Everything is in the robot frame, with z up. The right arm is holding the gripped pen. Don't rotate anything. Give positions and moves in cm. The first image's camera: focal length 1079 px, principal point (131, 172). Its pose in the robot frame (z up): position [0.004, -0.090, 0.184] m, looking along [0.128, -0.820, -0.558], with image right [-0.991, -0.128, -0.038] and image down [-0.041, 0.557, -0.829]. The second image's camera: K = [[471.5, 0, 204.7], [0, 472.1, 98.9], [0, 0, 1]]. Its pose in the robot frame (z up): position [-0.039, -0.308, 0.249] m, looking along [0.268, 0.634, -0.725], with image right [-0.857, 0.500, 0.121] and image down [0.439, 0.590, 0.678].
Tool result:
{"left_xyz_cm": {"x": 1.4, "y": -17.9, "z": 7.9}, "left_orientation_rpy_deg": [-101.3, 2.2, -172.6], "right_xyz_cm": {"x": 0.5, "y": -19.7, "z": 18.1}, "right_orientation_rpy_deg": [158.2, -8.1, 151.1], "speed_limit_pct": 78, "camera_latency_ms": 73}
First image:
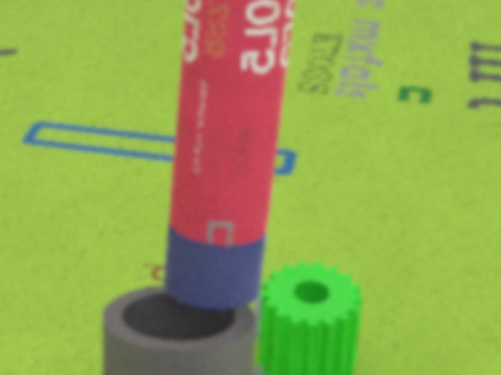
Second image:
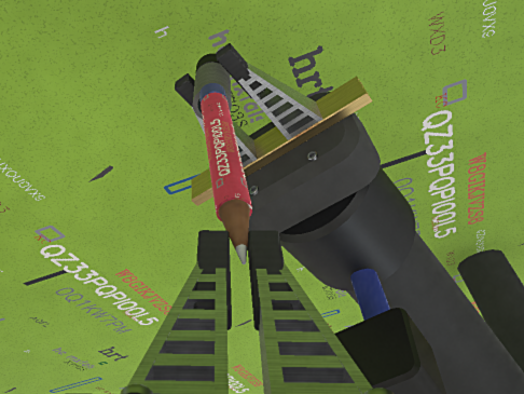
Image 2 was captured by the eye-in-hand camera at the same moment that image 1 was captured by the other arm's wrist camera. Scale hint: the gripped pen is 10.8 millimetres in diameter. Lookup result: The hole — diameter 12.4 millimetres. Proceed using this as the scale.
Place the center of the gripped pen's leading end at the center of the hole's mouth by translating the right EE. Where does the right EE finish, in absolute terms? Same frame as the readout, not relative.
{"x": 0.8, "y": -19.2, "z": 18.2}
